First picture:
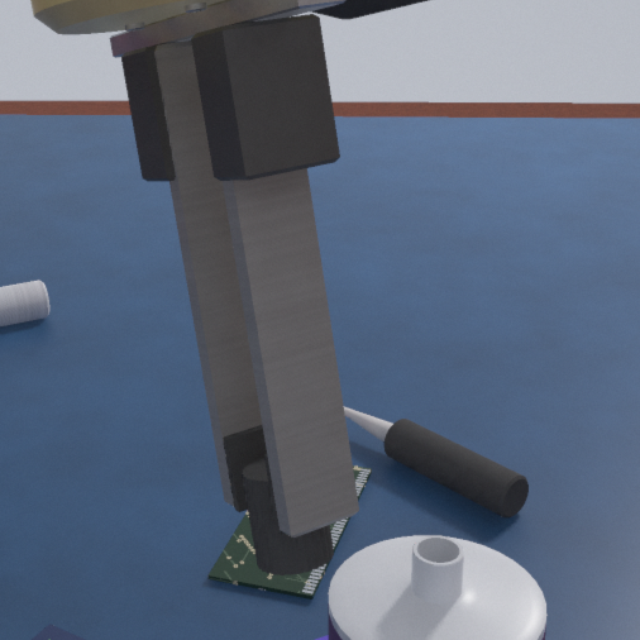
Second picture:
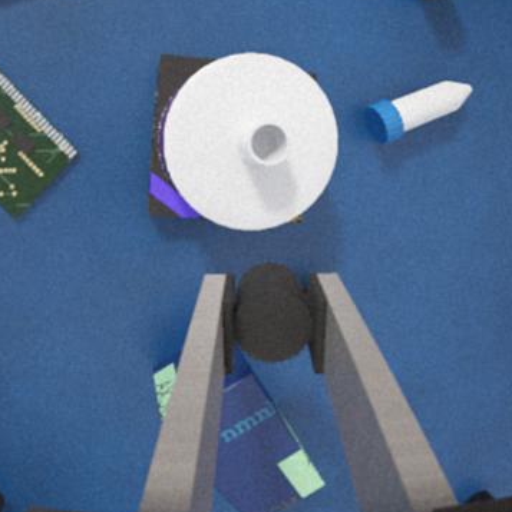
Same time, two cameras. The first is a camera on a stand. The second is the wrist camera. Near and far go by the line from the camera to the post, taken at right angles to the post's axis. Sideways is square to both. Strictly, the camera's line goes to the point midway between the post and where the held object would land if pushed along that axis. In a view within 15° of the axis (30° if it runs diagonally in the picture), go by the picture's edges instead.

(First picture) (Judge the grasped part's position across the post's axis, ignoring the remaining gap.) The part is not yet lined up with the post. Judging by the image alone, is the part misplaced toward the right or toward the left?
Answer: Toward the left
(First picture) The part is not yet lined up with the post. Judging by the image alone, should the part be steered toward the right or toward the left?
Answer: Toward the right
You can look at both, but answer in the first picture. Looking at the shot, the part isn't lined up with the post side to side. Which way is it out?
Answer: Left
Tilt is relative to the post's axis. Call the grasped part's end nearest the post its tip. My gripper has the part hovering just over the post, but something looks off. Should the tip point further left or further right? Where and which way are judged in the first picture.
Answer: Further left.
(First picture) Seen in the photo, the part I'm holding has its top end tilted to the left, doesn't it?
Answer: Yes
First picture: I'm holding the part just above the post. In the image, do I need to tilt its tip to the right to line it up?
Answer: No
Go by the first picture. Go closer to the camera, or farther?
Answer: Farther.
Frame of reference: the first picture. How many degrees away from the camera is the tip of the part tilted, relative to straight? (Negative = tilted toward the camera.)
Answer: -12°
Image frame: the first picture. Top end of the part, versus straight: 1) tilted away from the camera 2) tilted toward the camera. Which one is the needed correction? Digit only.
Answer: 2
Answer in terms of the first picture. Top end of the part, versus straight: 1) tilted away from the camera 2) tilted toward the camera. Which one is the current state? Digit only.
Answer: 1
